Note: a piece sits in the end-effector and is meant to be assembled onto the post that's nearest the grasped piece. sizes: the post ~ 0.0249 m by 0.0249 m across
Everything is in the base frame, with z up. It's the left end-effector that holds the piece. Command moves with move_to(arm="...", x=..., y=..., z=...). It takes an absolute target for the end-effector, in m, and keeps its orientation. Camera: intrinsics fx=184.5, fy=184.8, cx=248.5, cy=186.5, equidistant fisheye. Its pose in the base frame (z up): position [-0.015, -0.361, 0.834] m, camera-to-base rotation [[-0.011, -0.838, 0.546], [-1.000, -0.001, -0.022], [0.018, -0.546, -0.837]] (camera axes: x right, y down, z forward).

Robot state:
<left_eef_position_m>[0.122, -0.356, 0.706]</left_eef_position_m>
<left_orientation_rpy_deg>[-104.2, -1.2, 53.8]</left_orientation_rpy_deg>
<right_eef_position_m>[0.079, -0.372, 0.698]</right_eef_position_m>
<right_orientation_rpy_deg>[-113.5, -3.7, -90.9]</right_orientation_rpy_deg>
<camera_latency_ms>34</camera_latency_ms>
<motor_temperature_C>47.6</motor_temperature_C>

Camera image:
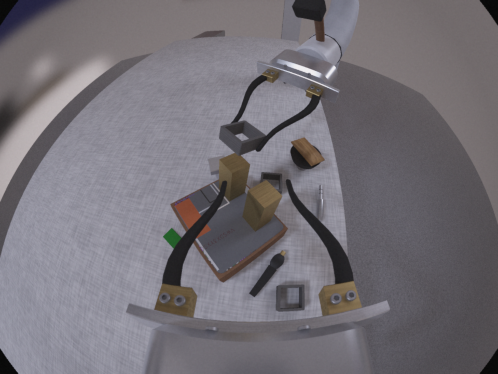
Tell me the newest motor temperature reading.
47.6 C

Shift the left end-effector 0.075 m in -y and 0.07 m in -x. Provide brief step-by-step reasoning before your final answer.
Now at [0.122, -0.356, 0.706]
Move by [-0.070, -0.075, 0.000]
x: 0.122 - 0.070 = 0.052
y: -0.356 - 0.075 = -0.431
z: 0.706 + 0.000 = 0.706
Answer: move_to(arm="left", x=0.052, y=-0.431, z=0.706)
